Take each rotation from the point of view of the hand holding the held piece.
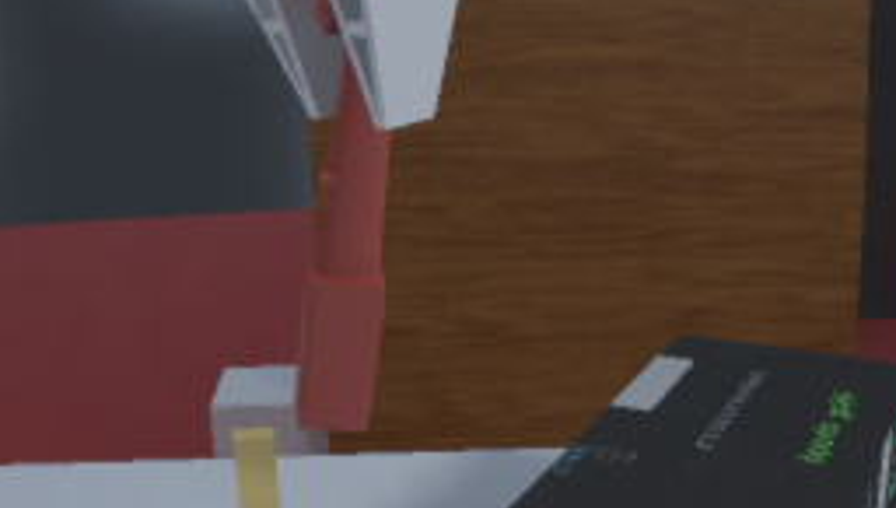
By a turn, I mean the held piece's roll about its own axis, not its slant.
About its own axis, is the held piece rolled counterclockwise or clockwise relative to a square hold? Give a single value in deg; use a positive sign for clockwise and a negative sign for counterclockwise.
20
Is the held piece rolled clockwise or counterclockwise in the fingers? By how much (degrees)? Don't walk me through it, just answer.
Clockwise, 20°
